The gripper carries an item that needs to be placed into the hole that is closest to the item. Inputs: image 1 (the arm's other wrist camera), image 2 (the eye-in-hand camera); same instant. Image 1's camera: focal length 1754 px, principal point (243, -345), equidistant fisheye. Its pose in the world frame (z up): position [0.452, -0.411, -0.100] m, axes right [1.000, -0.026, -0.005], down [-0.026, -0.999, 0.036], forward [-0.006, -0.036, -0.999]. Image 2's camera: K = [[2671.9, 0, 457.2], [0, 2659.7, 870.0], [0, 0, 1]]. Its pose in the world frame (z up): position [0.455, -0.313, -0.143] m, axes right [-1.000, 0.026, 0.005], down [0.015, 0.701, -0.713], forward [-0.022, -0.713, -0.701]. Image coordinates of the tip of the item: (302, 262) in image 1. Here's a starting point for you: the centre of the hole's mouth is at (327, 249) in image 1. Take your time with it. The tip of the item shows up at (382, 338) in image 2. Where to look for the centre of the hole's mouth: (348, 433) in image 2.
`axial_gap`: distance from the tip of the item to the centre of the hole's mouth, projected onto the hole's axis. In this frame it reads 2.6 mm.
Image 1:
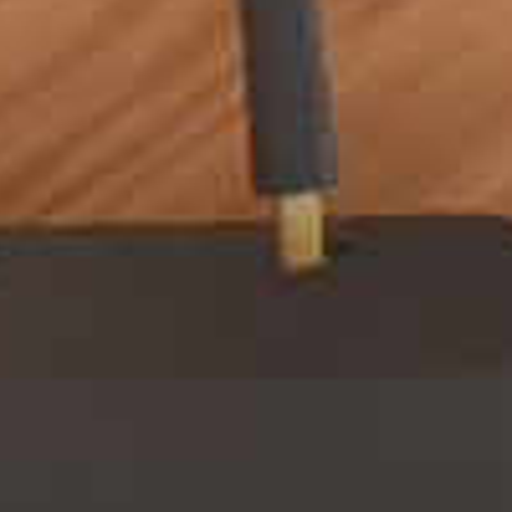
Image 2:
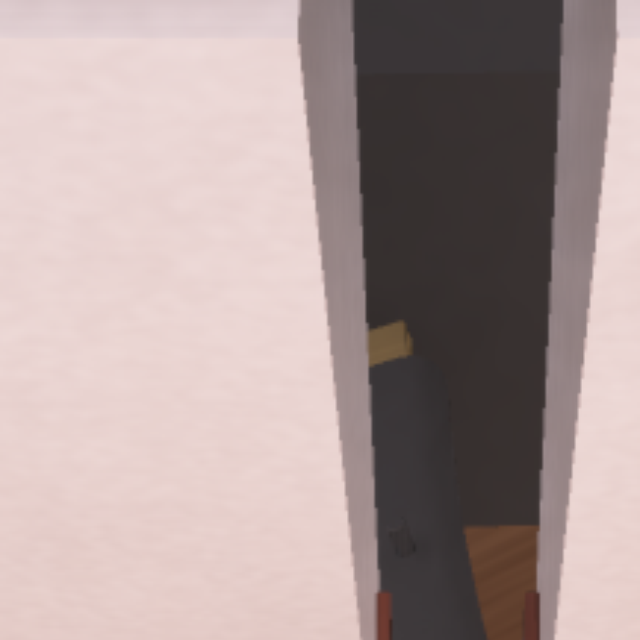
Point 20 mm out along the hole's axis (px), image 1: (322, 45)
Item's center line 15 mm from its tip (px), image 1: (288, 106)
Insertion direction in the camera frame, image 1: [0.04, 1.00, 0.04]
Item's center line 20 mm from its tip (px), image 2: (405, 494)
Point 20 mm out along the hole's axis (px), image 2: (350, 608)
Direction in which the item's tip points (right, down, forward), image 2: [-0.09, -0.65, 0.76]
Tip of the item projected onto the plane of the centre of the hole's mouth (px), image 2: (382, 317)
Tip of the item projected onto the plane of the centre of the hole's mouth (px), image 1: (303, 289)
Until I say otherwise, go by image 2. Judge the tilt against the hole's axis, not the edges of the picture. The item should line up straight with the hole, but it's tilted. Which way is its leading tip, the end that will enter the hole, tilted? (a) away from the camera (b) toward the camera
a
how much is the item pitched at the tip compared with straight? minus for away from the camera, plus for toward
-4°
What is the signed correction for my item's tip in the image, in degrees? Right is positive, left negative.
3°
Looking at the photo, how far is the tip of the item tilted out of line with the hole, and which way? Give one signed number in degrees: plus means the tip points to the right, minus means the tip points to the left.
-3°
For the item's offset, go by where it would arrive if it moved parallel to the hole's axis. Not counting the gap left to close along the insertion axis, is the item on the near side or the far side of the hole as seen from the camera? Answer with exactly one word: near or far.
near
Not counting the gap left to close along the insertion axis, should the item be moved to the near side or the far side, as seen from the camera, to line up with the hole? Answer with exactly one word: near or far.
far
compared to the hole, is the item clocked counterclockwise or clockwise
counterclockwise
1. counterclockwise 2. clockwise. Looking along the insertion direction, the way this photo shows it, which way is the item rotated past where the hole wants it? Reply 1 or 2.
1
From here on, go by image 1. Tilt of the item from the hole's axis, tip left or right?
Right
